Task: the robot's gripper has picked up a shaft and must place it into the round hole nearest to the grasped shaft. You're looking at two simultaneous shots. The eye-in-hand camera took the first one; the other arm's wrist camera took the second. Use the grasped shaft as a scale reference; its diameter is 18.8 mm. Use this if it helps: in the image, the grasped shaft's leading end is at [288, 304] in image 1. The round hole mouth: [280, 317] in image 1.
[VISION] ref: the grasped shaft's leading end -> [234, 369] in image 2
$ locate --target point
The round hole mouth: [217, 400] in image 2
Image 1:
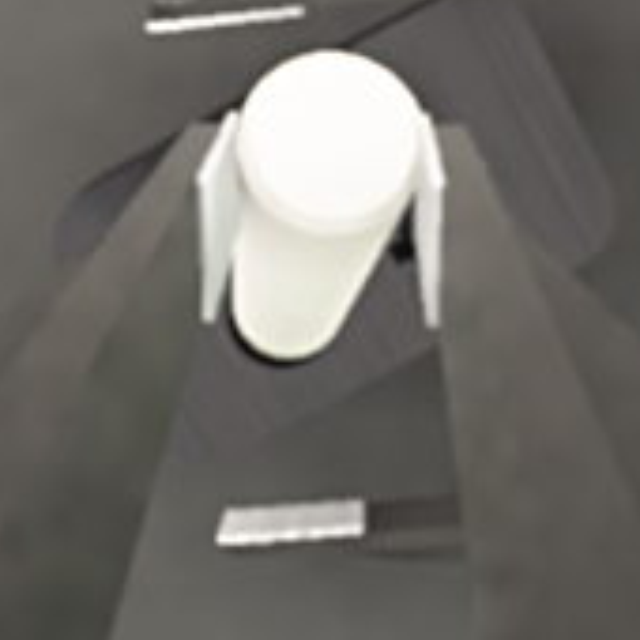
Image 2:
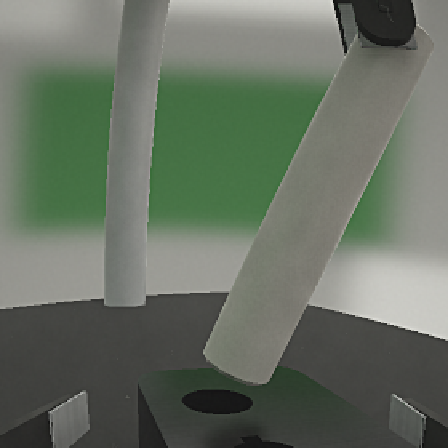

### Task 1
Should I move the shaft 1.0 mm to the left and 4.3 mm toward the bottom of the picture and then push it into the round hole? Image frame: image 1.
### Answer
No. Tilt the shaft's rear end 21° toward the bottom of the picture, pivoting on its tip. Then make that move, and guide it straight in.
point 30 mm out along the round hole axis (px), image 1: [288, 356]
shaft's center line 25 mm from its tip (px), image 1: [295, 278]
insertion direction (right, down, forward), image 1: [-0.08, -0.11, 0.99]
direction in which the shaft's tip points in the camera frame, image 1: [-0.08, 0.25, 0.96]
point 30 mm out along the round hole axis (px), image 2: [223, 290]
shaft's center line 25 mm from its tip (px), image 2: [275, 283]
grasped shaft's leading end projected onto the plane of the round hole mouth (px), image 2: [232, 403]
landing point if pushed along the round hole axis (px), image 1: [285, 294]

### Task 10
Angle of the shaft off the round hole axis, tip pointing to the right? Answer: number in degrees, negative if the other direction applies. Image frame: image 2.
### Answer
-21

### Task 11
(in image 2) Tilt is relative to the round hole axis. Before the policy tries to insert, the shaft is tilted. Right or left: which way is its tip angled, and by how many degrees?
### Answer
Left, 21 degrees

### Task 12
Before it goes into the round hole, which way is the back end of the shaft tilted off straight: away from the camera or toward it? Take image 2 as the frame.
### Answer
The back end is tilted 3° toward the camera.
